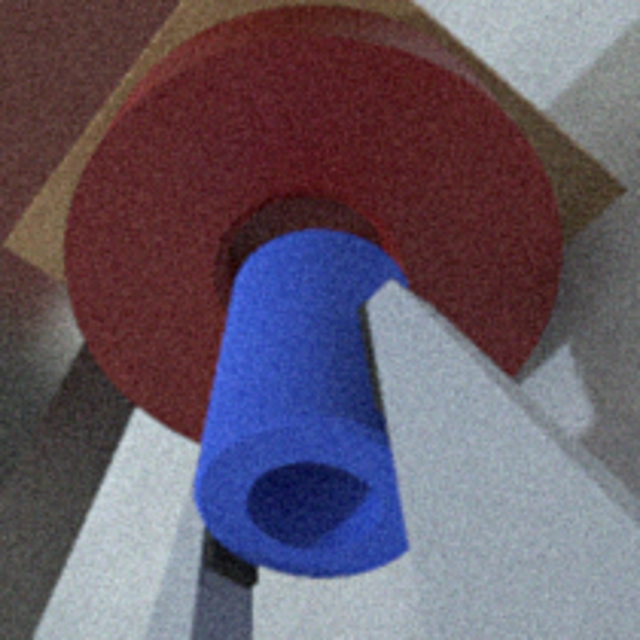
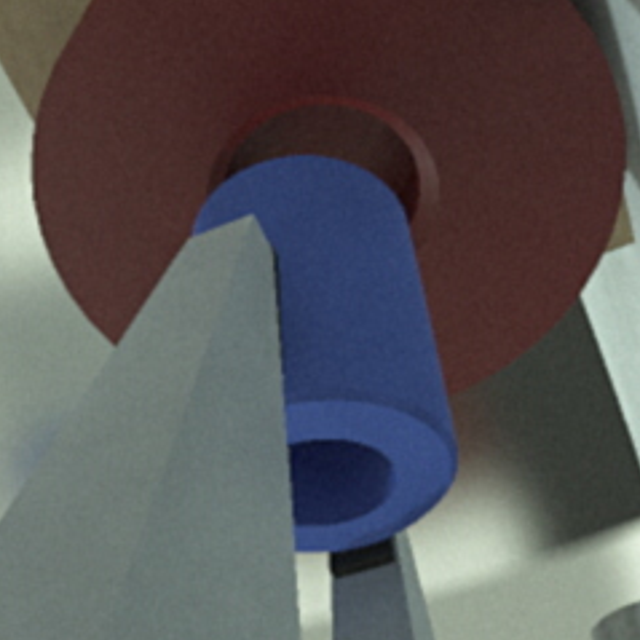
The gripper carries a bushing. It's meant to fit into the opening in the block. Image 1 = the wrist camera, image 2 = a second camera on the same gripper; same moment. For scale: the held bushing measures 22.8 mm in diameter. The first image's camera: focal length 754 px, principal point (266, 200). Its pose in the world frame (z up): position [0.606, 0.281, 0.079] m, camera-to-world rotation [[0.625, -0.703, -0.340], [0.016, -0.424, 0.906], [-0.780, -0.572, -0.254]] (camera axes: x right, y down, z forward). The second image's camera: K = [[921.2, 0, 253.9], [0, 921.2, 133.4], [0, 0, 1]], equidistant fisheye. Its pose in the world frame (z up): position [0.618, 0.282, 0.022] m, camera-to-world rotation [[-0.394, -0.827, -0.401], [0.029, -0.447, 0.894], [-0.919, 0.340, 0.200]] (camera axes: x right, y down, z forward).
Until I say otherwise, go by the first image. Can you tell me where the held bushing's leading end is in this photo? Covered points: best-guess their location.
(320, 304)
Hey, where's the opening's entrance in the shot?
(307, 276)
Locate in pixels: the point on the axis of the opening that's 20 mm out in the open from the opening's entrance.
(312, 361)
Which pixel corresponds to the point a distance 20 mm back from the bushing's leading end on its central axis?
(315, 422)
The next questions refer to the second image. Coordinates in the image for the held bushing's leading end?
(300, 245)
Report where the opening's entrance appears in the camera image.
(323, 202)
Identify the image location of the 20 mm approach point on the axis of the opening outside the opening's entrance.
(330, 304)
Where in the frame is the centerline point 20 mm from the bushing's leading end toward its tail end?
(312, 388)
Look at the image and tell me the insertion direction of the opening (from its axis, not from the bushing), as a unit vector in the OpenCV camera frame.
[0.03, -0.46, 0.89]
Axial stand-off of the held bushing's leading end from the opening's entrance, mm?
14 mm
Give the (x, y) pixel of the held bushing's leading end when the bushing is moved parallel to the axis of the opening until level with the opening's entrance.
(298, 180)
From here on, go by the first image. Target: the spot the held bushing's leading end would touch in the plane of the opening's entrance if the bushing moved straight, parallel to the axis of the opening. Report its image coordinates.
(316, 252)
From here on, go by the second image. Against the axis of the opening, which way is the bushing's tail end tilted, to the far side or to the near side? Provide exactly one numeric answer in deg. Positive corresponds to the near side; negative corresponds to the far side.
-6
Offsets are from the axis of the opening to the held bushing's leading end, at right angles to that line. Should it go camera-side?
No.
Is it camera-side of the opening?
Yes.
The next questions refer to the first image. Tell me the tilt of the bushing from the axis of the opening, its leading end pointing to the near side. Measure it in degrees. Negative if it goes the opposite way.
+4
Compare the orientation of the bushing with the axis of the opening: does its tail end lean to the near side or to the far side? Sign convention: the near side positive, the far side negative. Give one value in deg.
-4
